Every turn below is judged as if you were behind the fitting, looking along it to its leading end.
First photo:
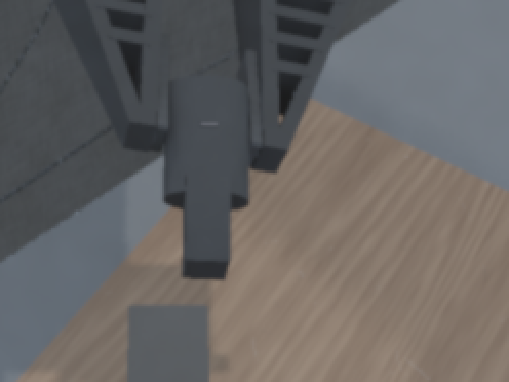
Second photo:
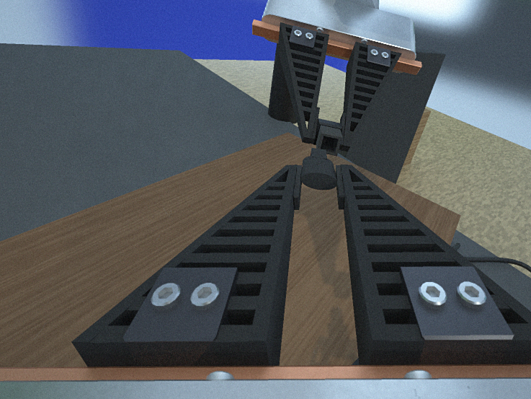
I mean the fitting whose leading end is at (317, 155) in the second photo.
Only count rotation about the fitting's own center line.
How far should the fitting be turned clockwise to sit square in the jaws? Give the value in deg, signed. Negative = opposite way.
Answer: -9.9

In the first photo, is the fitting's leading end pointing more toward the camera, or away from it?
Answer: Toward
